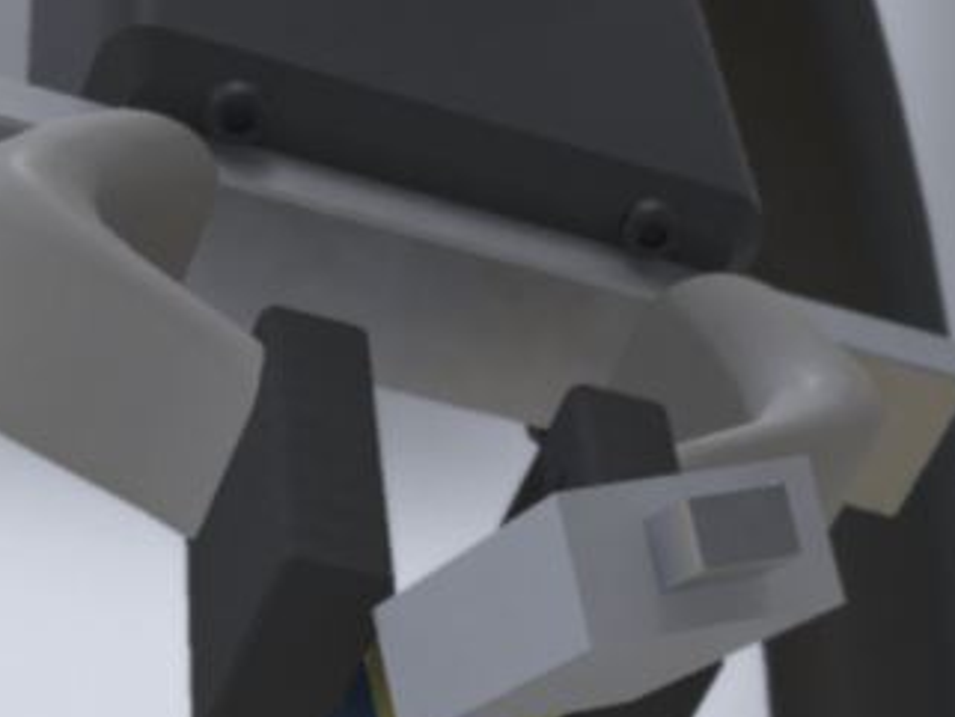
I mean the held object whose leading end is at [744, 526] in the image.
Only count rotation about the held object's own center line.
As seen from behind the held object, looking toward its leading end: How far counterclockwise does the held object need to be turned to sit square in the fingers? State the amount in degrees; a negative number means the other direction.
+21
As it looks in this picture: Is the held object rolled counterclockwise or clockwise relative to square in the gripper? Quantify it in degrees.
counterclockwise, 21 degrees
